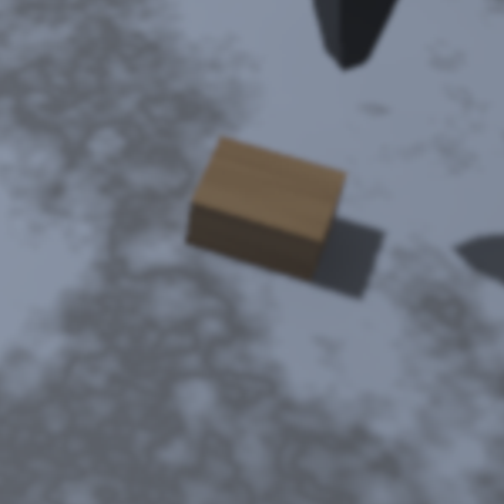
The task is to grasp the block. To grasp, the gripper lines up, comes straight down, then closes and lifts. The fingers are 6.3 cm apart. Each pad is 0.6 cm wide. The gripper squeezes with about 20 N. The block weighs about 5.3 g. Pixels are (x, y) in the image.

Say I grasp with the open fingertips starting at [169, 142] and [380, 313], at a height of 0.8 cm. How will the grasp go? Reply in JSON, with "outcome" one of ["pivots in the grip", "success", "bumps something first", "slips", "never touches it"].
{"outcome": "success"}
